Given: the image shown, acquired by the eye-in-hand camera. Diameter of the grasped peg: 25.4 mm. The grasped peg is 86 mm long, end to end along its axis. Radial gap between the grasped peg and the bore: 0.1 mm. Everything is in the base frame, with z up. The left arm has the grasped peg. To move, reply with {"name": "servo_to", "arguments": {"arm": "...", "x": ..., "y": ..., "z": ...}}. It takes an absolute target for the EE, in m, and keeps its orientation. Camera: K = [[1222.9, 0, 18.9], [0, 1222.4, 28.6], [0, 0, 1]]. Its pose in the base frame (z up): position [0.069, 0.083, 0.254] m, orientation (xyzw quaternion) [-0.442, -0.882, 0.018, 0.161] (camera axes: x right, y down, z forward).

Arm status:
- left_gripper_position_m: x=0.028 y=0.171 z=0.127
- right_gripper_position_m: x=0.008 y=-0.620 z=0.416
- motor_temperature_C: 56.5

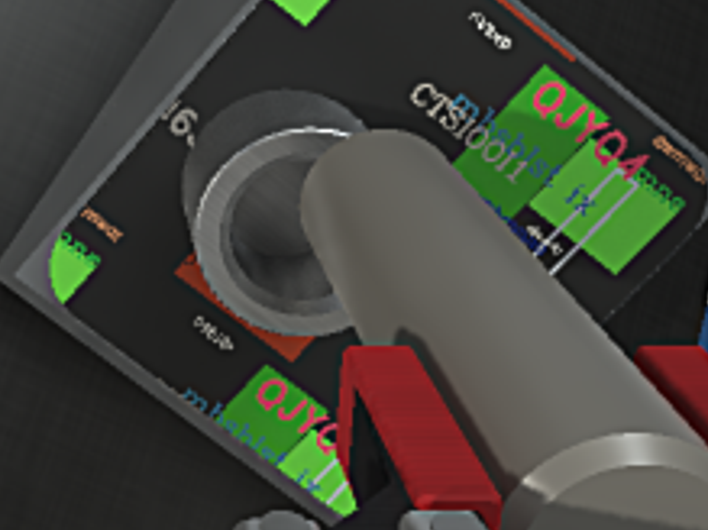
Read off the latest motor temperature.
56.5 C
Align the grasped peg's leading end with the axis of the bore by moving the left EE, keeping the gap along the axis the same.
{"name": "servo_to", "arguments": {"arm": "left", "x": 0.039, "y": 0.169, "z": 0.121}}
